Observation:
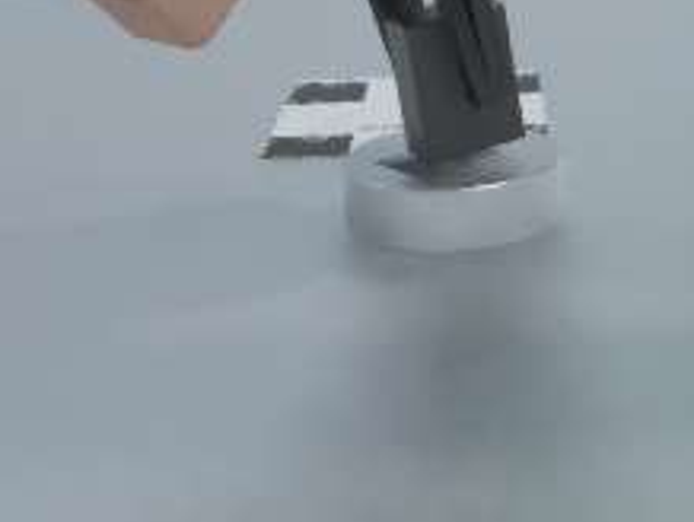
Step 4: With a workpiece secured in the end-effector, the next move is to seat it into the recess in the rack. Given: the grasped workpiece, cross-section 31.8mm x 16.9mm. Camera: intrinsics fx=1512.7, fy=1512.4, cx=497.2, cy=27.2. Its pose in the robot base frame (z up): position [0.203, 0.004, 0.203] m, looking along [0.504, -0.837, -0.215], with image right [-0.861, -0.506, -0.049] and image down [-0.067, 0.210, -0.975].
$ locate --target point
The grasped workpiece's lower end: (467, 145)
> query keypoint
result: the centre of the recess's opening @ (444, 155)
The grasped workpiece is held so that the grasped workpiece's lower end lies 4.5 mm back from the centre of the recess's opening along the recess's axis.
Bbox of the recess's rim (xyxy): [380, 136, 508, 175]
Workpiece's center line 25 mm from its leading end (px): (453, 67)
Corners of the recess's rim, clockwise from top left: (380, 162), (466, 136), (508, 148), (421, 175)
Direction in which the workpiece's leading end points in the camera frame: [0.15, 0.95, 0.28]
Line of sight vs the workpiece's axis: 69°
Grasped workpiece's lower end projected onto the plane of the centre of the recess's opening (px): (467, 159)
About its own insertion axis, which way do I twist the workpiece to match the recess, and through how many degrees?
Counterclockwise, through 17 degrees.
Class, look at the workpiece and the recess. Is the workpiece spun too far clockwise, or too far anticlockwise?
clockwise
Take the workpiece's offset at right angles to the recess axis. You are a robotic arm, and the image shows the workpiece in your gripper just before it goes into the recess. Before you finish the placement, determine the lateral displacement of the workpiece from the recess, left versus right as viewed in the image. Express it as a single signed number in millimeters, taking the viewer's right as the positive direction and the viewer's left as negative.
+6.9 mm
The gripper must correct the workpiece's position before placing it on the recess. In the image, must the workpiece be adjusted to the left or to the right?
To the left
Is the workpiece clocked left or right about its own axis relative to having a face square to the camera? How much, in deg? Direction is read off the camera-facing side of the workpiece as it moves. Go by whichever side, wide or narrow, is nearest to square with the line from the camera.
Right, 20°
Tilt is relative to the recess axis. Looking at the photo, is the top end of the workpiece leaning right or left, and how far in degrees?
Left, 6°
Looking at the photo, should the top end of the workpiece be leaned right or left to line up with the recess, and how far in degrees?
Right, 6°
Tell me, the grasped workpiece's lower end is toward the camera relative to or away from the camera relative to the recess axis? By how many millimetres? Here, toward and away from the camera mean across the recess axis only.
Can't tell exactly from this view: probably between 12.0 mm toward and 3.0 mm away. A closer look or another angle would help.
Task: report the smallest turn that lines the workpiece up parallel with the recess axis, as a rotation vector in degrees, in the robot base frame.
[7, -3, 0]
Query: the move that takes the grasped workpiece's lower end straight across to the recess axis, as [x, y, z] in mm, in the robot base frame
[8.7, -0.8, 0.0]
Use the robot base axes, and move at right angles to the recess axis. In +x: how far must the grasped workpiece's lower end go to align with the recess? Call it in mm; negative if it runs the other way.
+8.7
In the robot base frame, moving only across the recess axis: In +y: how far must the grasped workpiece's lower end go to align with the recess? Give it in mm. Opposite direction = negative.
-0.8
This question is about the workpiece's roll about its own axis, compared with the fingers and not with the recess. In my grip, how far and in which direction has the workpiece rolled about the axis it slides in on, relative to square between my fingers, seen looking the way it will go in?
21° clockwise
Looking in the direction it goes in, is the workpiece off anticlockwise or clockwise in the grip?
clockwise
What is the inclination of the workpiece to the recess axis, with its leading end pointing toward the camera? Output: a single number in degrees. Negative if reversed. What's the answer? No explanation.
-4
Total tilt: 7°
